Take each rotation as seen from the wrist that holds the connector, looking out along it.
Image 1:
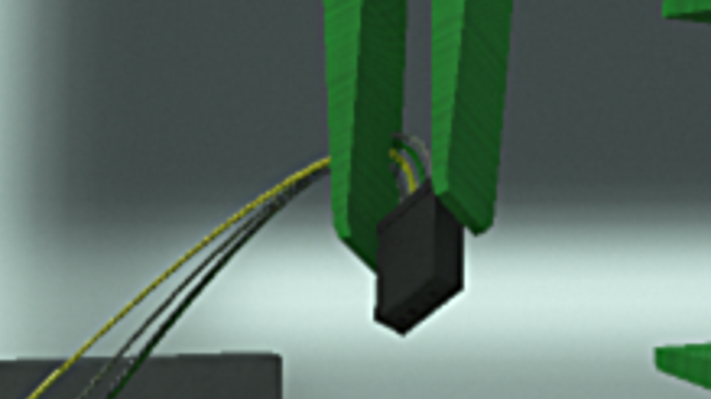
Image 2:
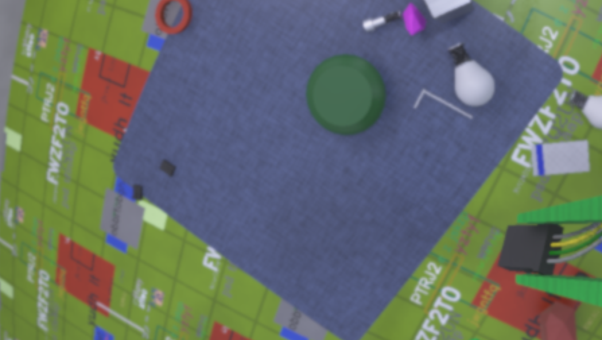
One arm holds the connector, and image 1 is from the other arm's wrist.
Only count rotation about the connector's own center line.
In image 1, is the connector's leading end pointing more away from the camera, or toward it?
toward
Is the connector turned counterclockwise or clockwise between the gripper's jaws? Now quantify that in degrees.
clockwise, 17.2°
